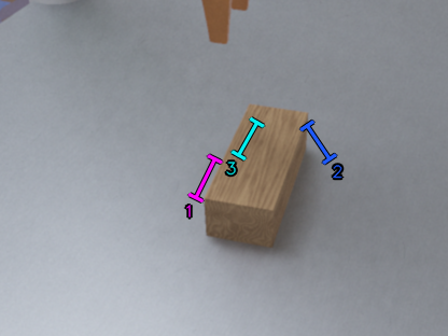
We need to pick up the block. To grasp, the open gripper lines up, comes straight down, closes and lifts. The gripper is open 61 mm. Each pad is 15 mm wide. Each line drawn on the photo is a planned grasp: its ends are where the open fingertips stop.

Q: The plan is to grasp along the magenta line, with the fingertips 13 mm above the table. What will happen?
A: The fingers miss it, and close on air.
